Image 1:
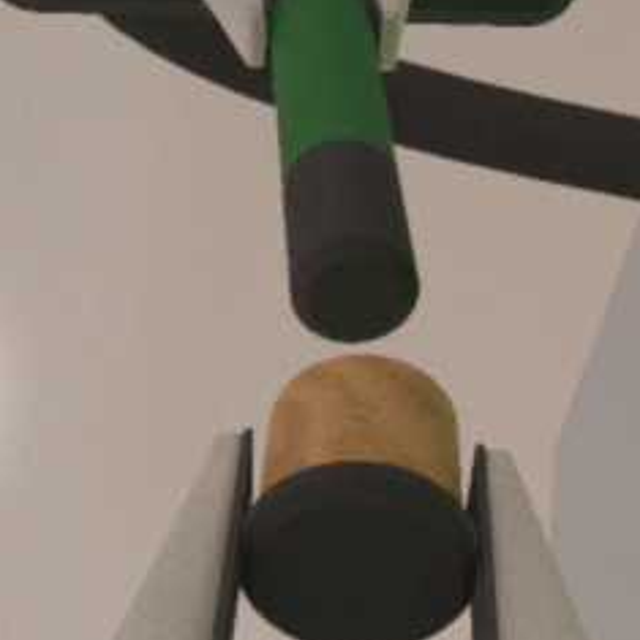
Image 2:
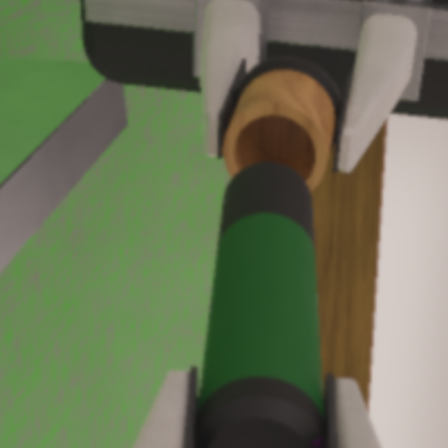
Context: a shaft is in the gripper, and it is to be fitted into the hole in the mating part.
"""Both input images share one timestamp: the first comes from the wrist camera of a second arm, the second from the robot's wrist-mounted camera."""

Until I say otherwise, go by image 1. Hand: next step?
Tilt the shaft's back end 6.4° right and 4.5° away from the camera, pivoting on its tip. Move the shaft 1.6 mm right and 2.1 mm away from the camera. Then push it straight in.
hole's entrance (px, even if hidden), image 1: (363, 433)
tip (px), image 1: (356, 301)
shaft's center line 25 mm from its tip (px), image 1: (341, 193)
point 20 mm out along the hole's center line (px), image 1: (367, 335)
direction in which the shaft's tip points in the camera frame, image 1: [0.08, 0.74, -0.67]
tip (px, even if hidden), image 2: (267, 201)
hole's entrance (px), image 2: (274, 155)
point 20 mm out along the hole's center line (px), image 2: (261, 199)
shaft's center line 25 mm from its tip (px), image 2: (265, 260)
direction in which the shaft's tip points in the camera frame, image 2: [0.01, -0.60, 0.80]
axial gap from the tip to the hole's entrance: 24.5 mm
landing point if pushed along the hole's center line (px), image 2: (283, 146)
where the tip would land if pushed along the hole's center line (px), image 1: (349, 418)
